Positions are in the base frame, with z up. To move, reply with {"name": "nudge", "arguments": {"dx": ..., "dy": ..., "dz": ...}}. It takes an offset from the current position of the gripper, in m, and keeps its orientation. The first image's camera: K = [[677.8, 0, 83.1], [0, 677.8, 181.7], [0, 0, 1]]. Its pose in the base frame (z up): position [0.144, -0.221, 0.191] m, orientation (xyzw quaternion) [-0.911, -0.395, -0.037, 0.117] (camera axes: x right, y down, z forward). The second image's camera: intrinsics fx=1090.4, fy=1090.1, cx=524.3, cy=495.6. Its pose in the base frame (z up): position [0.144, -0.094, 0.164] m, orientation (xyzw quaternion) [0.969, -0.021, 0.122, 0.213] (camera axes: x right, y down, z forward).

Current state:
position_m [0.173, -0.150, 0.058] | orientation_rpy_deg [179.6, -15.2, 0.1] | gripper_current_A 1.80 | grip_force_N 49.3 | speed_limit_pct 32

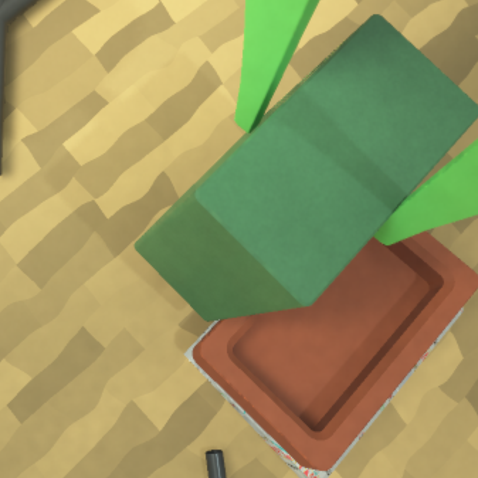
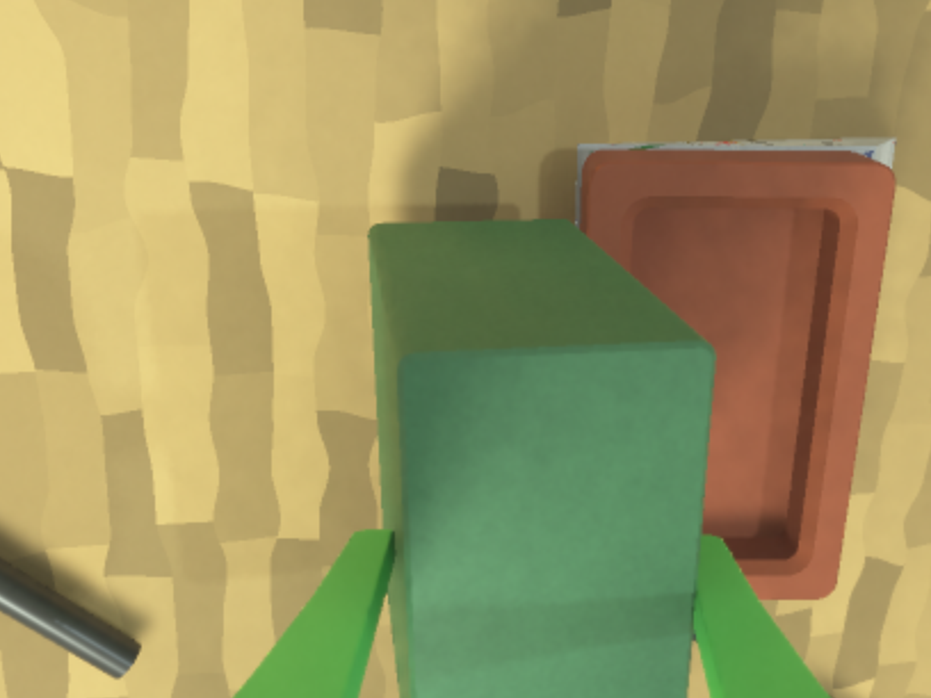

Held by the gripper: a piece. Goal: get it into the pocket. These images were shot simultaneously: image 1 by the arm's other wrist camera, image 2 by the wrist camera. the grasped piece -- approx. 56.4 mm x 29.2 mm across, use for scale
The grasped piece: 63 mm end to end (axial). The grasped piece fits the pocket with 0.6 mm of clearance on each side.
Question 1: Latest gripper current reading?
1.80 A

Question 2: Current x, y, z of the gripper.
[0.173, -0.150, 0.058]

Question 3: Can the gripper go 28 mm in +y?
{"name": "nudge", "arguments": {"dx": 0.000, "dy": 0.028, "dz": 0.000}}
